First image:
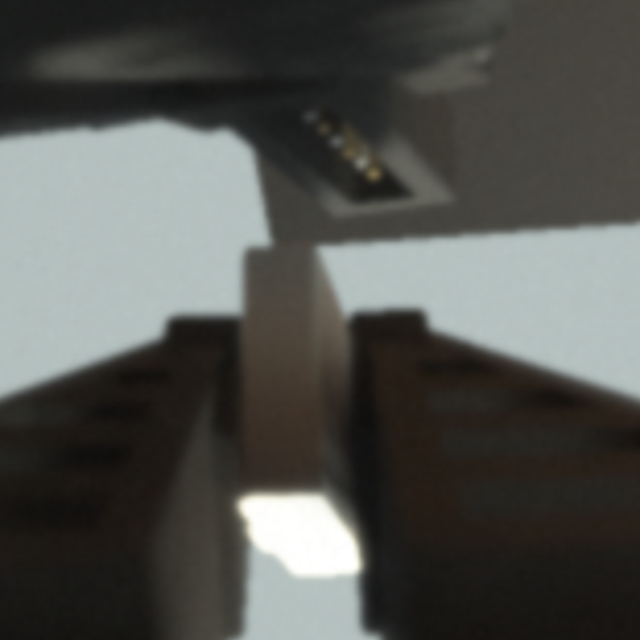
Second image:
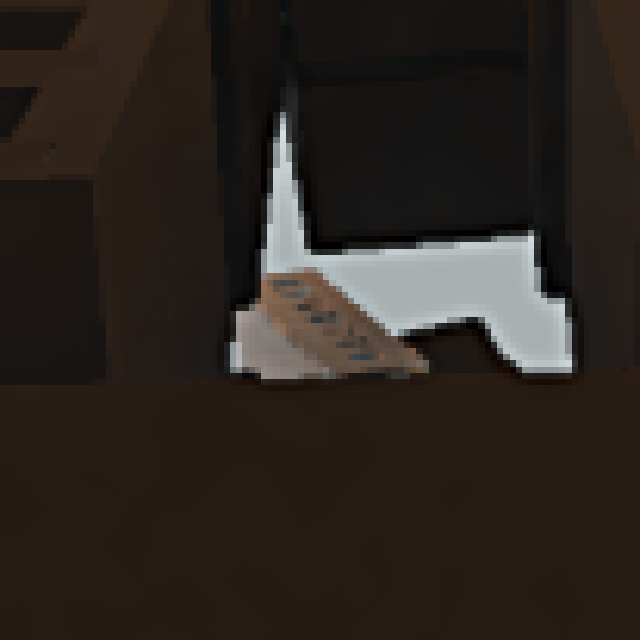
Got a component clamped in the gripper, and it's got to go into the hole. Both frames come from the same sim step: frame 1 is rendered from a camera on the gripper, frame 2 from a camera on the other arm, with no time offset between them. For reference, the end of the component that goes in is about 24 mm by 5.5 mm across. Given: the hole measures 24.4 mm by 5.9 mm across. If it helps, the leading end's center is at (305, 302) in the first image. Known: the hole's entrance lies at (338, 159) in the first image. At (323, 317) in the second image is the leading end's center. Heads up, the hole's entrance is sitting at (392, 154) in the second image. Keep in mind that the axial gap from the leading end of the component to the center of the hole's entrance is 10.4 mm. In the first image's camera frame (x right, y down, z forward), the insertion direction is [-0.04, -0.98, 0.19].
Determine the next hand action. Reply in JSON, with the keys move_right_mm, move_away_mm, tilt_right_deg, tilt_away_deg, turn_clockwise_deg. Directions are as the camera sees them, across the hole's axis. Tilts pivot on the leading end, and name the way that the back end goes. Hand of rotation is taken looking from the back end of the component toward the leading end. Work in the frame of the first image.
{"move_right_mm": 3.0, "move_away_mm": -4.1, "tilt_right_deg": 1, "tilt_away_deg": 7, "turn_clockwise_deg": -11}
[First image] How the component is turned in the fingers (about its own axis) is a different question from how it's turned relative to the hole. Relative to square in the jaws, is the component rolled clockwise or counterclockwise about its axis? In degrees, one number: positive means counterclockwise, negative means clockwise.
8
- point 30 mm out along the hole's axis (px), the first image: (353, 542)
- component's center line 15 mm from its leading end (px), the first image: (307, 485)
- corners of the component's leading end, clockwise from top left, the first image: (241, 245), (316, 240), (360, 349), (296, 353)
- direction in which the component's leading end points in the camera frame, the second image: [-0.07, -0.99, -0.13]
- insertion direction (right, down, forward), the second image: [-0.03, -0.97, -0.26]
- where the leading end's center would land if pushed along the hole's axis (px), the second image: (313, 144)
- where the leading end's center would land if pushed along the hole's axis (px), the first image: (301, 177)
